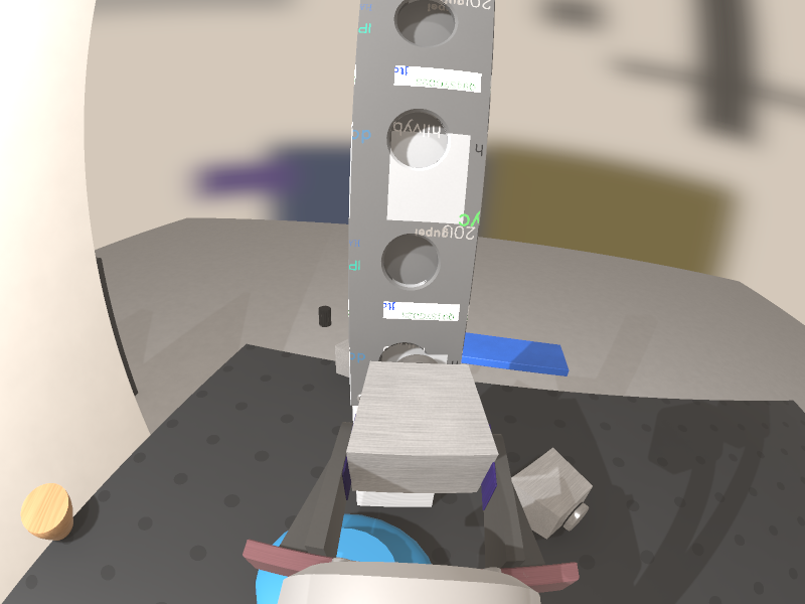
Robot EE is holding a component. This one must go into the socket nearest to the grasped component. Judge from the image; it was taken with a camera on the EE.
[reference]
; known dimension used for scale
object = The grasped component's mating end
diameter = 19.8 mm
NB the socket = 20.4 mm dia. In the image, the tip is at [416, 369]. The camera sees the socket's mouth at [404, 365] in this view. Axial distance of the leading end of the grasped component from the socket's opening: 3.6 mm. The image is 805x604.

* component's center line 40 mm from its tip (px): [418, 455]
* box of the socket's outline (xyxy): [380, 344, 428, 384]
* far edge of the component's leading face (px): [417, 383]
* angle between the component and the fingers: 7°
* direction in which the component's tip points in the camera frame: [0.00, -0.62, 0.79]
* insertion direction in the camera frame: [-0.03, -0.39, 0.92]
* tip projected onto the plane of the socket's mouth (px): [416, 365]

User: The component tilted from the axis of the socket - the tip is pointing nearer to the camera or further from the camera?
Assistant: nearer

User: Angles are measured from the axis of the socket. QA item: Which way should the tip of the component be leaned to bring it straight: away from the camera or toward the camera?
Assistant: The tip should be leaned 15° away from the camera.

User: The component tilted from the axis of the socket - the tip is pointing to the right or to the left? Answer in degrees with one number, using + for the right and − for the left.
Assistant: 3

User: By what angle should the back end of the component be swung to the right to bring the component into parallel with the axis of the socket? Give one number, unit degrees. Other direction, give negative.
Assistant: 3

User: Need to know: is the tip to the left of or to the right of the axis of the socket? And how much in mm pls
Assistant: right, 5 mm
